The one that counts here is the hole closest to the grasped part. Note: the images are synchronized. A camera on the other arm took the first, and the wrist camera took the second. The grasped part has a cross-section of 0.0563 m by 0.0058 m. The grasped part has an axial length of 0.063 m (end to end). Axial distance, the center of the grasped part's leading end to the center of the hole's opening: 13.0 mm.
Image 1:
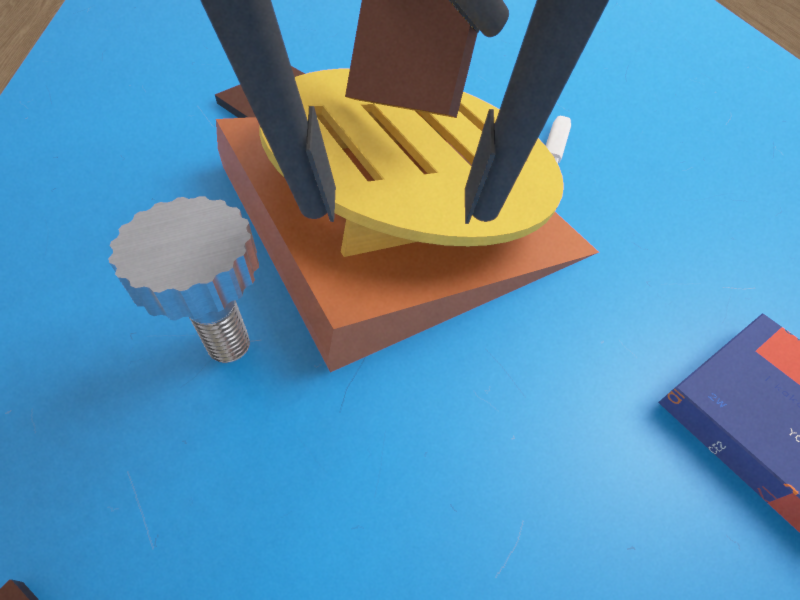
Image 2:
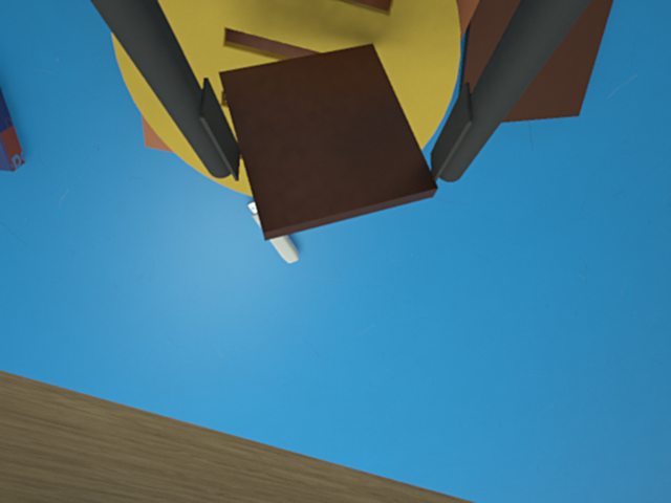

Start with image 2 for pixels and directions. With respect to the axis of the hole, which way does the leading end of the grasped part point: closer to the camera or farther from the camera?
closer
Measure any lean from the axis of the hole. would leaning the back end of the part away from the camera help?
no
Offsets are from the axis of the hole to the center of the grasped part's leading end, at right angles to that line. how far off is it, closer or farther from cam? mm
closer, 3.3 mm
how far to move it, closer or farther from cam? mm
farther, 3.3 mm
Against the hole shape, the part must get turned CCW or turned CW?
CW
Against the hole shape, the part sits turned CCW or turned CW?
CCW
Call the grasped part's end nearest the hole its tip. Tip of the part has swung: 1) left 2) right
1
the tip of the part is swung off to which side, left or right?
left
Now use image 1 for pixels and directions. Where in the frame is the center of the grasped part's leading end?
(396, 106)
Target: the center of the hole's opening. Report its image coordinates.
(396, 135)
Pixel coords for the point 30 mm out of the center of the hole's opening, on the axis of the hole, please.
(413, 63)
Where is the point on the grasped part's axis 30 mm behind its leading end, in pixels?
(413, 25)
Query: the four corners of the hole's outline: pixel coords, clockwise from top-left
(360, 103), (372, 103), (437, 172), (424, 173)
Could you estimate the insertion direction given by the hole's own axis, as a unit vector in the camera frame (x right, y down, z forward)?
[-0.22, 0.67, 0.71]
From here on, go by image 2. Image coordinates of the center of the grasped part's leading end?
(298, 63)
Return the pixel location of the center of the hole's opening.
(299, 56)
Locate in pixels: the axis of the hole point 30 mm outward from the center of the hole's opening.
(293, 95)
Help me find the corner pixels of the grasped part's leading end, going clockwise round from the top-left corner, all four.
(218, 71), (372, 42), (370, 55), (221, 84)
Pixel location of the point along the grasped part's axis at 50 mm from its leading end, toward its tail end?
(340, 179)
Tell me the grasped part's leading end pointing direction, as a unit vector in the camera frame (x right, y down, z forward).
[-0.30, -0.90, 0.33]
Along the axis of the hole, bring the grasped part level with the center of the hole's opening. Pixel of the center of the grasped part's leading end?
(300, 47)
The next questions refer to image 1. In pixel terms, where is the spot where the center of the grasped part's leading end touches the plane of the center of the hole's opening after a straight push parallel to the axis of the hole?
(390, 136)
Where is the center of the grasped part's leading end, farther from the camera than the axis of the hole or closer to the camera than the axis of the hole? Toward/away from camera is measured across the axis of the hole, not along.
closer
